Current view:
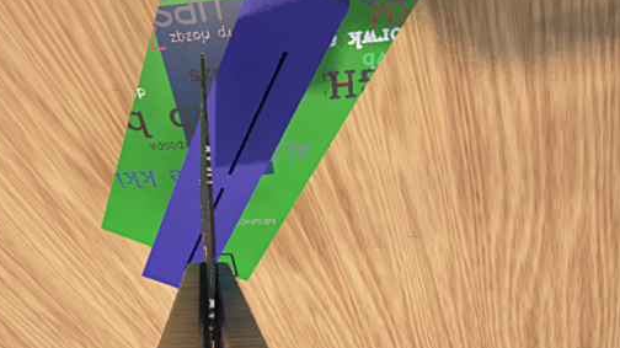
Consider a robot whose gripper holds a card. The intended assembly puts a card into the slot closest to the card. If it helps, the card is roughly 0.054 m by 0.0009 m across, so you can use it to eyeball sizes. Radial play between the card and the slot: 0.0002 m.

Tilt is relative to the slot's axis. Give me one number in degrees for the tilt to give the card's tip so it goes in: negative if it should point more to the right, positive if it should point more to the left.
-12°

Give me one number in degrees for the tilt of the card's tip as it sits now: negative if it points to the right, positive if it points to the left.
+12°

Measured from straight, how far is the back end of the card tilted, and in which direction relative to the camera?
4°, toward the camera

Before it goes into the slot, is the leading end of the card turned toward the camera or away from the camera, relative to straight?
away

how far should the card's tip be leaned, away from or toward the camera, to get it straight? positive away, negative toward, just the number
-4°

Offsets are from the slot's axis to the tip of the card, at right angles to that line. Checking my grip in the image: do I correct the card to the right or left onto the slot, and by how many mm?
Right, 16.4 mm

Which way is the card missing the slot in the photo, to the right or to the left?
It's missing it to the left.

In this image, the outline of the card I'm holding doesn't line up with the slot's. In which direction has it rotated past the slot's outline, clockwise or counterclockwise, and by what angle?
Counterclockwise, 18°.
